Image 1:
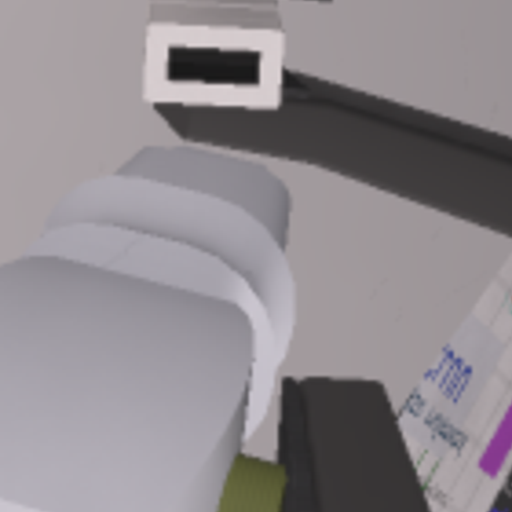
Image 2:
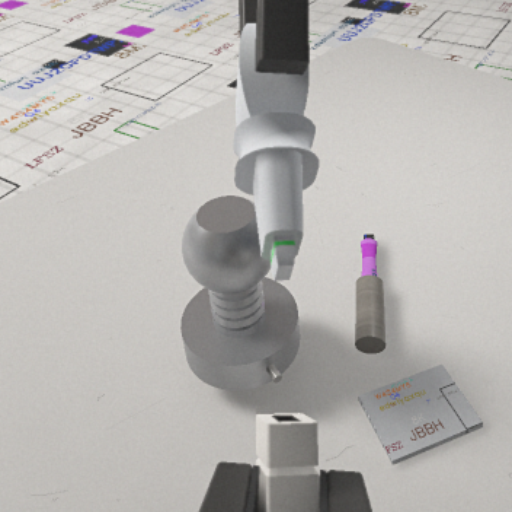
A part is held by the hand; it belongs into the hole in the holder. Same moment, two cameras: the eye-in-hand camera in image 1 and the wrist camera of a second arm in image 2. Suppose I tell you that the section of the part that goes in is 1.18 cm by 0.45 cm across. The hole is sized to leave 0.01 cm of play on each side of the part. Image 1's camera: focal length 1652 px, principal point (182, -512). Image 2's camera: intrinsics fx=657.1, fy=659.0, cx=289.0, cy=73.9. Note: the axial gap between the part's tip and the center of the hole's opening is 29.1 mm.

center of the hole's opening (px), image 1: (213, 65)
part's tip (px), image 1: (221, 169)
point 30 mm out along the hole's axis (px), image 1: (221, 172)
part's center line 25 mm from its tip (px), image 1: (163, 286)
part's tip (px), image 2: (283, 273)
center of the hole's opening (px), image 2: (285, 418)
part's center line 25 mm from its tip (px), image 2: (276, 174)
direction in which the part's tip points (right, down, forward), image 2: [0.08, 0.80, -0.59]
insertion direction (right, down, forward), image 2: [0.01, 0.93, -0.37]
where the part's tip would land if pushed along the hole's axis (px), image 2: (284, 418)
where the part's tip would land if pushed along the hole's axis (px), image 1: (213, 66)
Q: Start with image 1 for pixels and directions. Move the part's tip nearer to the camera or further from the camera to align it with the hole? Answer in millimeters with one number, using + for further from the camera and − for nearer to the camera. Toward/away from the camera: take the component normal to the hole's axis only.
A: -0.1
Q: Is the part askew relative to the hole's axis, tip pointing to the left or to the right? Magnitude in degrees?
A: 15.0 deg right
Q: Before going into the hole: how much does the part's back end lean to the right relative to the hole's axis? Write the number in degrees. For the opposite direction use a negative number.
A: -15.0
